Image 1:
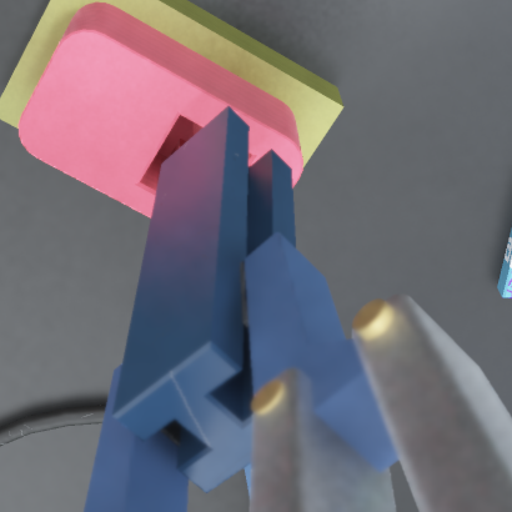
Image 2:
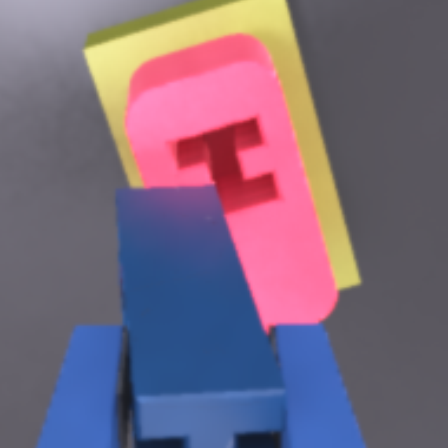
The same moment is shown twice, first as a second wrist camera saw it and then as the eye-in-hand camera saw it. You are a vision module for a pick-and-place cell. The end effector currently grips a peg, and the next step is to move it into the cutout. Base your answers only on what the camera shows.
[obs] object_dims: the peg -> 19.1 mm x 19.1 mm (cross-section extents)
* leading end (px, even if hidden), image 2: (165, 231)
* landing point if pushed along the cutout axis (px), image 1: (226, 124)
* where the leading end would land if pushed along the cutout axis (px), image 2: (165, 187)
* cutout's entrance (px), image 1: (195, 169)
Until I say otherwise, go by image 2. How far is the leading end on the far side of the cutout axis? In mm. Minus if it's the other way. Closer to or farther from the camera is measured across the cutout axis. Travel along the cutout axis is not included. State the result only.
2
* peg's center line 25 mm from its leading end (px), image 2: (175, 281)
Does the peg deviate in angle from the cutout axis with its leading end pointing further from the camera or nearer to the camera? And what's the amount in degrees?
1 degree further
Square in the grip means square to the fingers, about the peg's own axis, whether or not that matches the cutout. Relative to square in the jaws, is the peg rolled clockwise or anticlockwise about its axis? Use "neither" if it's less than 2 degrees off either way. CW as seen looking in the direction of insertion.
neither
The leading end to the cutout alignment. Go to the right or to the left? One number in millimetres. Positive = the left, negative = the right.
-13
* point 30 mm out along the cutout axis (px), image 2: (232, 224)
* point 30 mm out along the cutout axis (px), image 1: (192, 223)
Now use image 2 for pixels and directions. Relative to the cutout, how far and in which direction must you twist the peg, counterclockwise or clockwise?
Twist it 16° counterclockwise.
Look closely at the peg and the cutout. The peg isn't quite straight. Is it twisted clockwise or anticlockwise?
clockwise
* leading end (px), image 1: (226, 164)
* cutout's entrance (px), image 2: (225, 172)
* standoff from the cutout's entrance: 25 mm
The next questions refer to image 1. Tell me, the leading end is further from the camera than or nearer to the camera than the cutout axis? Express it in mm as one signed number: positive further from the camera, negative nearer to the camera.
-11
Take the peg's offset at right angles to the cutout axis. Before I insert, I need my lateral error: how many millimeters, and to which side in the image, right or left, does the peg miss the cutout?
7 mm, right
